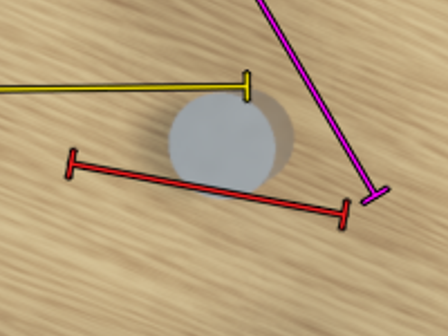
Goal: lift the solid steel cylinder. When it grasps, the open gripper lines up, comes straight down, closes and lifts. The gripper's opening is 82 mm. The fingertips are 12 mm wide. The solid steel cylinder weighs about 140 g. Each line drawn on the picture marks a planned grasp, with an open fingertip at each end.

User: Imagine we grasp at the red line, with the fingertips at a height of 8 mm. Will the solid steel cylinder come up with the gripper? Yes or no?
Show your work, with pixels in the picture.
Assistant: Open fingertips: [71, 163] and [344, 214]
Way in: clear.
The fingers overlap it by 19 mm from their tips.
They only catch its edge, so the first finger pushes it aside.
Answer: No
